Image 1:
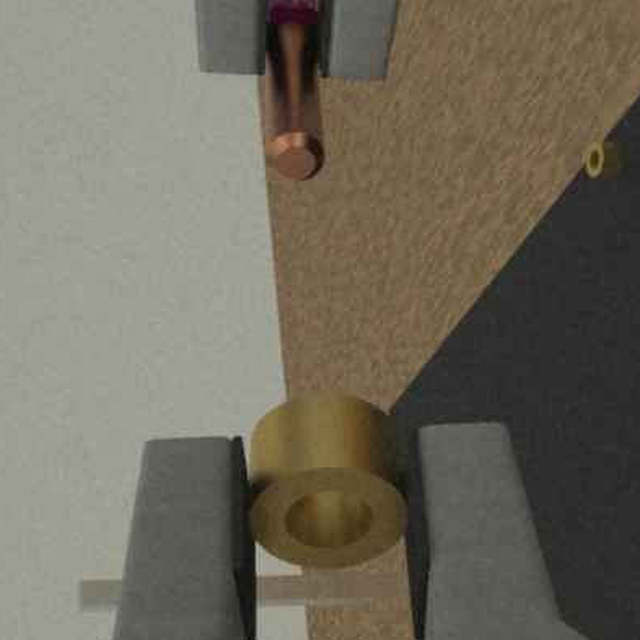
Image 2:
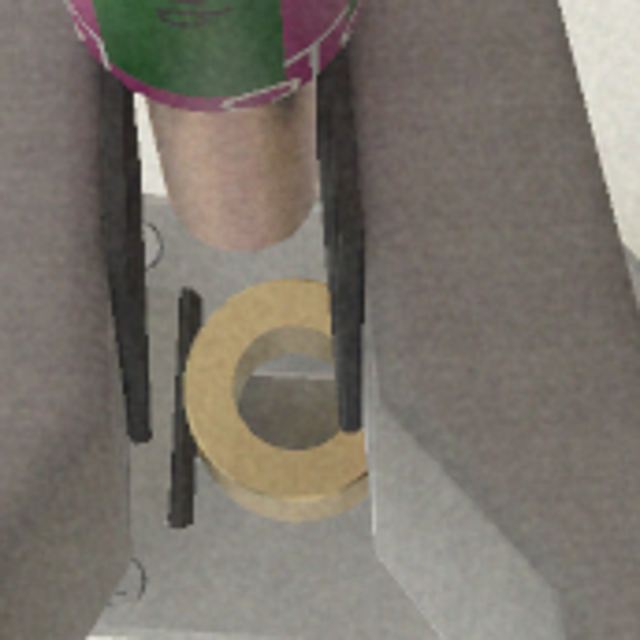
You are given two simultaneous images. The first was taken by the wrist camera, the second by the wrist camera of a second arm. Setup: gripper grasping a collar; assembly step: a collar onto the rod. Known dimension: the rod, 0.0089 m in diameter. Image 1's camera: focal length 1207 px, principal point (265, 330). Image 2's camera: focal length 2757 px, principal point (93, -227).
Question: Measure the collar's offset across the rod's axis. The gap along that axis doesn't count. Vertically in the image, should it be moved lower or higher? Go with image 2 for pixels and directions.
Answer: Higher

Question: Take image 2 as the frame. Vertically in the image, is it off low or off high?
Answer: Low

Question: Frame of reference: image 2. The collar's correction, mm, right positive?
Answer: -2.0 mm

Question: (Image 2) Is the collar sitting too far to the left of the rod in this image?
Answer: No
